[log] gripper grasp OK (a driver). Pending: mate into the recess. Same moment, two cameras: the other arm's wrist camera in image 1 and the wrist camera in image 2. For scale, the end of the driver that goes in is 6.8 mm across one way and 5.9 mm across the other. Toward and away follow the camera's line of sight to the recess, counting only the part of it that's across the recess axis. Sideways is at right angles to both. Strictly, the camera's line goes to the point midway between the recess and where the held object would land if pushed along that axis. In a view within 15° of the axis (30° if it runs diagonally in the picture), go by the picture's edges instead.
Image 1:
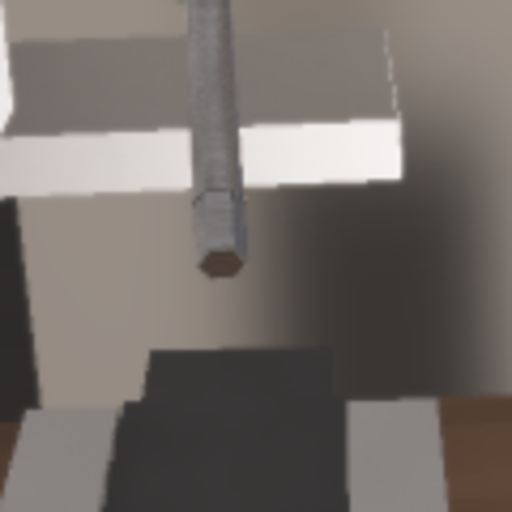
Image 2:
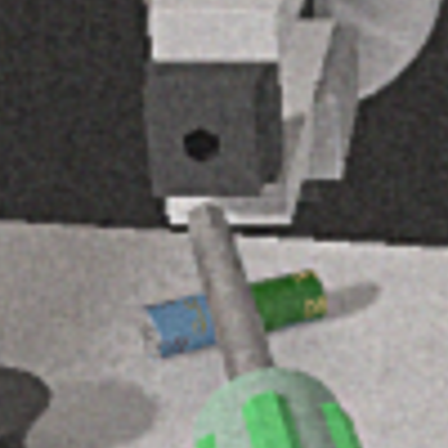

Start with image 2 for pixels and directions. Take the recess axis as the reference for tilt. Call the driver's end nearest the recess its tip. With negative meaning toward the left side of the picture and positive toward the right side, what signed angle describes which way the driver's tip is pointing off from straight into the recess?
-16°
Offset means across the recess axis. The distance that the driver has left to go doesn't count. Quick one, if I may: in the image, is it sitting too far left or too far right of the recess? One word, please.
right
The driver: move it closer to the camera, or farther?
Closer
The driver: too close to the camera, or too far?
Too far
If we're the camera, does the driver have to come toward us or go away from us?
toward us
